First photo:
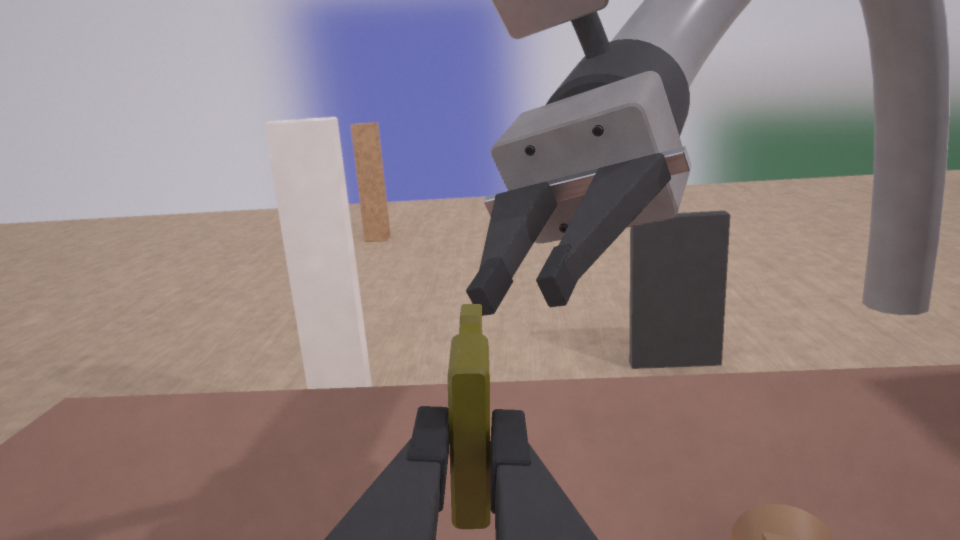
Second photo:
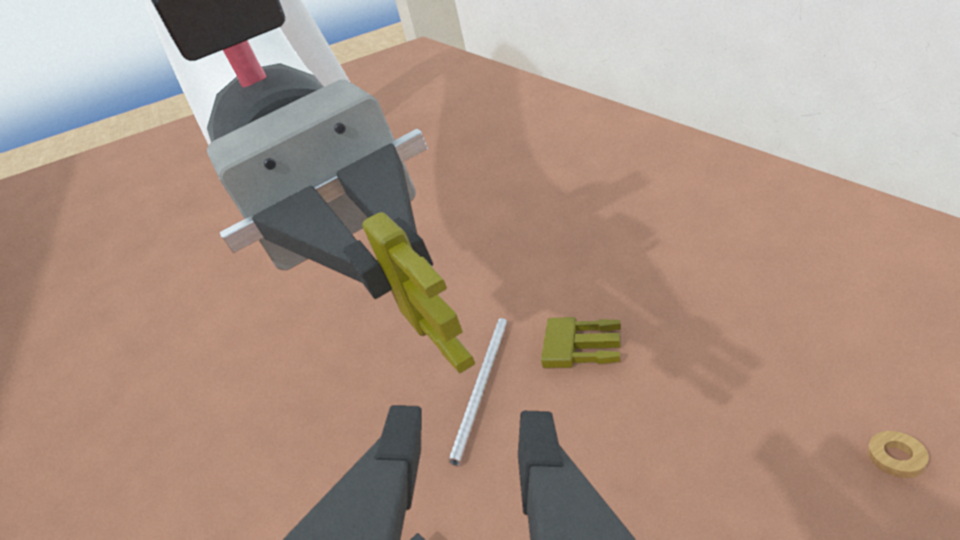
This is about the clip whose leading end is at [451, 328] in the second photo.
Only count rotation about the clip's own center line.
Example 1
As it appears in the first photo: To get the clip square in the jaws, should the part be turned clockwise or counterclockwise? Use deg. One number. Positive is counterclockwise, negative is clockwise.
-3
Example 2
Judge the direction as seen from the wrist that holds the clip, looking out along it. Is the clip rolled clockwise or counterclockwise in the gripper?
counterclockwise
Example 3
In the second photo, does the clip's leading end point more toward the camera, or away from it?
toward
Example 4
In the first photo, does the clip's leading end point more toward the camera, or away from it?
away
